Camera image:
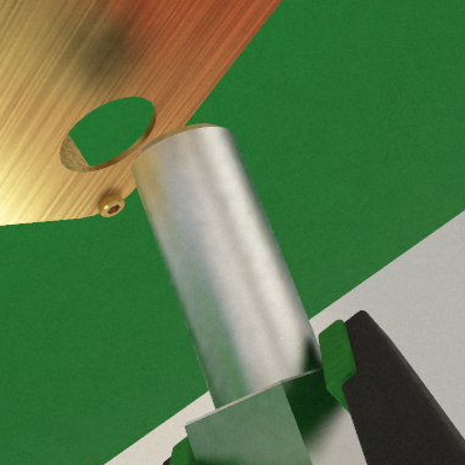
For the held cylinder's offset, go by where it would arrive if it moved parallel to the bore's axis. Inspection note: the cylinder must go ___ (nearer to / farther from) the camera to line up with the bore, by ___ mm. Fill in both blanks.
Farther from, 3 mm
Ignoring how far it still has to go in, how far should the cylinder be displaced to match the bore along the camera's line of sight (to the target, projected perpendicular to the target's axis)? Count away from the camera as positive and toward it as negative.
+3 mm
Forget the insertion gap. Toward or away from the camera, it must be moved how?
Away from the camera
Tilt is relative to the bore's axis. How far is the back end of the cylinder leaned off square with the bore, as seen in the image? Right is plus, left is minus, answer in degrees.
-13.9°
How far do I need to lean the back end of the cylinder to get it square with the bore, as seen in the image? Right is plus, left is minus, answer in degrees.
13.9°
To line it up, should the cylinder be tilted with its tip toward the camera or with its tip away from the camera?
Tilt it 4.3° with its tip away from the camera.
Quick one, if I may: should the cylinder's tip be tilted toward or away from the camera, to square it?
Away
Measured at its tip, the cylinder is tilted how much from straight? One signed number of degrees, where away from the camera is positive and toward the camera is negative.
-4.3°
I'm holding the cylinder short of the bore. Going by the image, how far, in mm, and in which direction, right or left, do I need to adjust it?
11 mm, left
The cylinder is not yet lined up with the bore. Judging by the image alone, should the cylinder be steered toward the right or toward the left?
Toward the left
